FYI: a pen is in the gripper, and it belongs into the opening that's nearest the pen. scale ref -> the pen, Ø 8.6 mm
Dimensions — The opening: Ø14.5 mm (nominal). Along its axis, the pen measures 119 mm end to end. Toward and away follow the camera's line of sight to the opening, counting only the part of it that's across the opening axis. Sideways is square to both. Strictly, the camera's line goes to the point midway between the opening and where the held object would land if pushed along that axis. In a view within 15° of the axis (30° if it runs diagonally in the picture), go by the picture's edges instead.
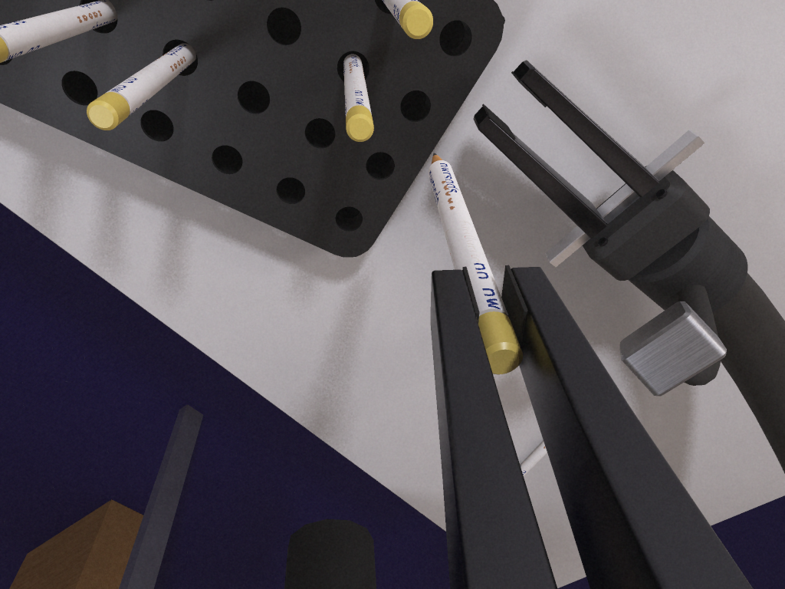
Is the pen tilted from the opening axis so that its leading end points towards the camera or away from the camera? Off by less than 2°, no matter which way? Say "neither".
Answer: neither

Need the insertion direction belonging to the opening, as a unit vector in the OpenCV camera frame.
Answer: [-0.09, -0.57, 0.82]

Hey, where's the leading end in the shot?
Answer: (434, 153)

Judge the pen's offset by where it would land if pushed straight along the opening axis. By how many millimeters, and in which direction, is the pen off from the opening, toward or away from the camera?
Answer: 3.3 mm away from the camera

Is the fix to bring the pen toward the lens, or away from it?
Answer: Toward the lens, 3.3 mm.

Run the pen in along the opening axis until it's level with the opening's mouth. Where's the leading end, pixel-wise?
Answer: (416, 113)

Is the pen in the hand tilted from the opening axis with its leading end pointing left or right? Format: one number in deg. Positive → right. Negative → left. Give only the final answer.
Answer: 2.1

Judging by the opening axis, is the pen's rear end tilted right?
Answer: no

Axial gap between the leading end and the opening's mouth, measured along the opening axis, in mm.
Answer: 55.7 mm

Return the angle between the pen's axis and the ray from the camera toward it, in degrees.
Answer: 20.6
